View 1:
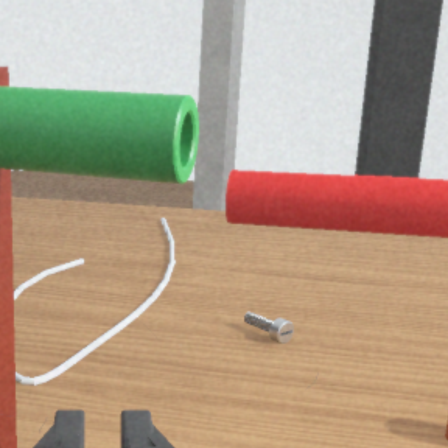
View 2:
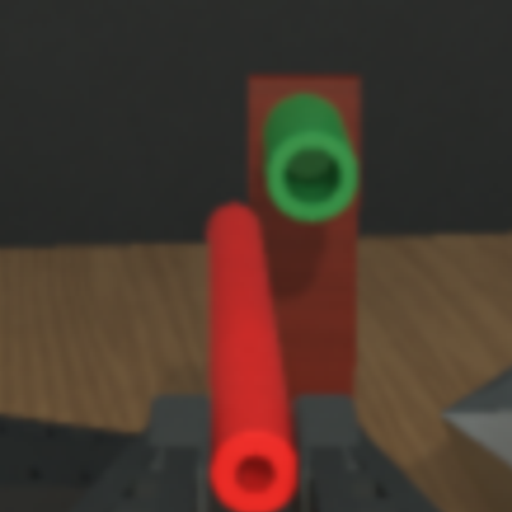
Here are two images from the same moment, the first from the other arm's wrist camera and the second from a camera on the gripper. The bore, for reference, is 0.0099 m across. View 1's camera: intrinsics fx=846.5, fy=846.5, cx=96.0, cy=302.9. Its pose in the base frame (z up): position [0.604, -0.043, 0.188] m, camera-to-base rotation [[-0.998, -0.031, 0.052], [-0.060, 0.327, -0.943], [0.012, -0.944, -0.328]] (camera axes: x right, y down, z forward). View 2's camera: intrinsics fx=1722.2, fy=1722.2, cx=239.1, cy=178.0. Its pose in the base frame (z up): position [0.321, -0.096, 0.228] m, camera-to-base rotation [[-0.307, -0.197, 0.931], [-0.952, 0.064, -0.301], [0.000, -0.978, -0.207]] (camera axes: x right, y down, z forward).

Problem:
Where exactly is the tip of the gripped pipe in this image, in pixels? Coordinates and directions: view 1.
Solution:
(230, 196)

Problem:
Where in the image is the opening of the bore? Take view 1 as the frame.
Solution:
(187, 140)

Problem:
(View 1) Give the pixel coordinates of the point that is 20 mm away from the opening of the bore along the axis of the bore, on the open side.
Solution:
(299, 147)

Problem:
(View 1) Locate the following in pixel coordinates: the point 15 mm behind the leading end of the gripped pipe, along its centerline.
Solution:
(324, 201)

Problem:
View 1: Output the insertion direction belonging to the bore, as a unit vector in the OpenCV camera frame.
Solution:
[-0.93, -0.13, 0.34]

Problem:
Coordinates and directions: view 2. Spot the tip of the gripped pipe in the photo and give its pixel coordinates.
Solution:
(233, 230)

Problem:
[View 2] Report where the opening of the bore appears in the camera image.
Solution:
(312, 177)

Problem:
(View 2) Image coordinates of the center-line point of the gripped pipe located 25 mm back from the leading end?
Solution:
(236, 264)

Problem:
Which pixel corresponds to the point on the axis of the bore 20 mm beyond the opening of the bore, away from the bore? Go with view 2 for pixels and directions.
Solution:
(317, 202)

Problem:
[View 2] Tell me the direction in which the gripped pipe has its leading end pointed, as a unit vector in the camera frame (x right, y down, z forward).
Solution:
[-0.02, -0.18, 0.98]

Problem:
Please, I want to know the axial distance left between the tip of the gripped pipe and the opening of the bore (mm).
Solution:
11 mm

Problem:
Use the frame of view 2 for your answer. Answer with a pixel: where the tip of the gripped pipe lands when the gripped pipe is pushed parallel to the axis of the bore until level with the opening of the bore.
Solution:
(234, 215)

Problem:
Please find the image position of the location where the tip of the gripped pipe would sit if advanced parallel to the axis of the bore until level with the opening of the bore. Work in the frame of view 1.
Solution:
(164, 190)

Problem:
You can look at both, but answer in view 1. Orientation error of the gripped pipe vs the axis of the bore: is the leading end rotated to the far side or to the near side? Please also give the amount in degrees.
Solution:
near side, 0.9°

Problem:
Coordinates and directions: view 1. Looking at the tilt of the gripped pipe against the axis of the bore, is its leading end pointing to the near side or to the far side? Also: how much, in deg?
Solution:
near side, 0.9°

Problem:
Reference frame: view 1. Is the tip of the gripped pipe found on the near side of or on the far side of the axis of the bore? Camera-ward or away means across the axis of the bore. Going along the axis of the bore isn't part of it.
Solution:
near side

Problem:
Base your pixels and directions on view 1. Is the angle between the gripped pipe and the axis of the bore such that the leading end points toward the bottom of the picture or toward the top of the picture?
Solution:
down

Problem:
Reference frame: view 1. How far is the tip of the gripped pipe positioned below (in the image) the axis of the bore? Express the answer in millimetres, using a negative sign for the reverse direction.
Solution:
9

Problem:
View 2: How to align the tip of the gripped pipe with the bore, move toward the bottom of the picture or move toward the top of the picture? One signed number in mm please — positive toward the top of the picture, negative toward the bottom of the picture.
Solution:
7

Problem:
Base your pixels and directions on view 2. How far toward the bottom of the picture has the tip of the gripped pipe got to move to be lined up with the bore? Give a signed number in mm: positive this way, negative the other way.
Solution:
-7
